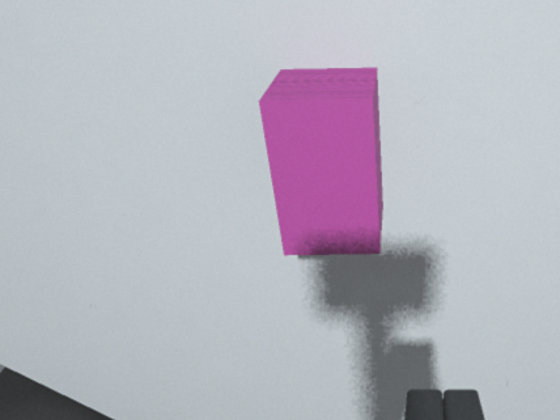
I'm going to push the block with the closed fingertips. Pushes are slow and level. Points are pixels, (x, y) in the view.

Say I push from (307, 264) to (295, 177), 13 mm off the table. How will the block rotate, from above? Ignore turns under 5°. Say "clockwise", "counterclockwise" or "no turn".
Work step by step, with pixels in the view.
In the view, it goes mostly up.
The center of mass is at (330, 161). Projected to the push's height, it's at (331, 156).
The push's line passes left of the center of mass.
Pushing up, left of the center of mass, turns it clockwise.
Answer: clockwise
